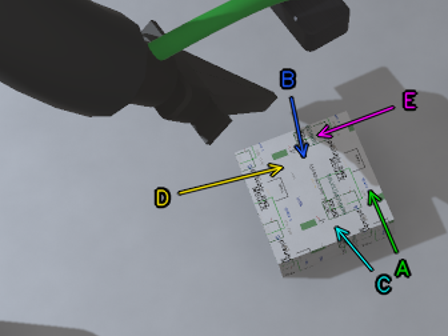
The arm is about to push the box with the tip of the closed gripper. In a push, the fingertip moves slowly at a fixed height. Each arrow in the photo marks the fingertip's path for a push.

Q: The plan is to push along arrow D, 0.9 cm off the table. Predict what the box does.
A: It slides, and turns clockwise by about 20° (seen from above).

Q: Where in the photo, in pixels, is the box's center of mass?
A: (315, 193)

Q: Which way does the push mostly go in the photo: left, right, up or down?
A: right
